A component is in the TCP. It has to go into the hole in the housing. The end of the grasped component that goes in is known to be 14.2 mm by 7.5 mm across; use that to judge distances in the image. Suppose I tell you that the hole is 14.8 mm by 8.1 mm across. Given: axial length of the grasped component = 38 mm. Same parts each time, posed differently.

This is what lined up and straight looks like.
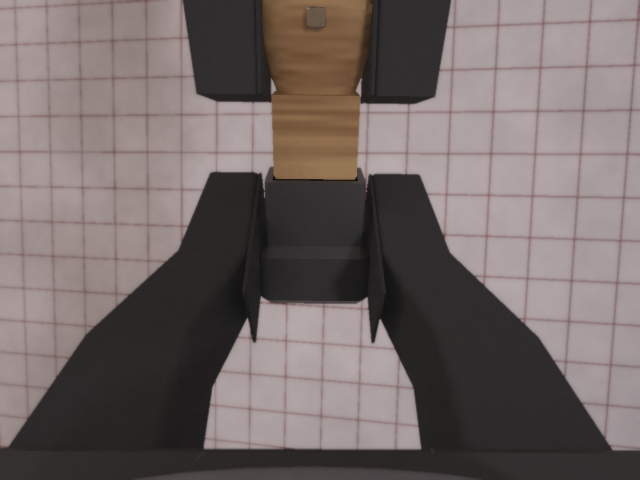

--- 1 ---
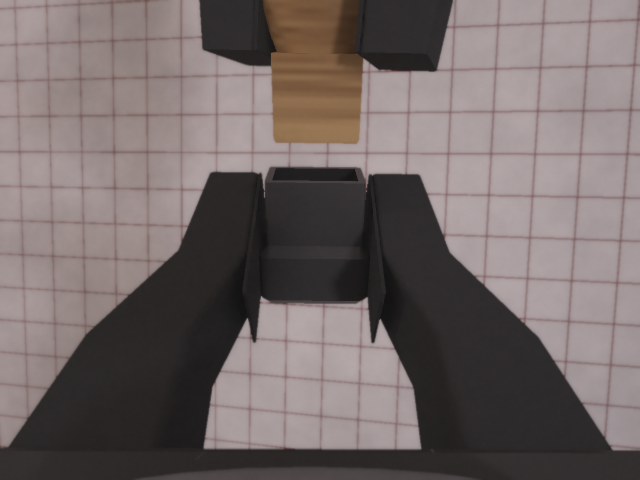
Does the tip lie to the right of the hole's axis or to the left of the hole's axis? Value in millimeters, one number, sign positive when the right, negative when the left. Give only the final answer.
0
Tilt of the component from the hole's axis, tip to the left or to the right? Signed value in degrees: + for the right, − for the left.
0
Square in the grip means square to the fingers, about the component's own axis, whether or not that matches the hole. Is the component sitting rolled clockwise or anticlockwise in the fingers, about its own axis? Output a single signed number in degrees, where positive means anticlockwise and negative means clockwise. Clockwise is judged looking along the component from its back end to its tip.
20
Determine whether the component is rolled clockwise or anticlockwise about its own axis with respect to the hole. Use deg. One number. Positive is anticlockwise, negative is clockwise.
0
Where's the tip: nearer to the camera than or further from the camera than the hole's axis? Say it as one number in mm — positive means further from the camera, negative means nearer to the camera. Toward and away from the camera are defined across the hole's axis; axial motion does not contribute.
0
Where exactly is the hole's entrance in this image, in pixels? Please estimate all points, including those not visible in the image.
(315, 174)
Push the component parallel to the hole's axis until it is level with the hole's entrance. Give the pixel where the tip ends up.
(316, 174)
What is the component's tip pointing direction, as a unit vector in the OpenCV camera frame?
[-0.01, 0.91, 0.41]
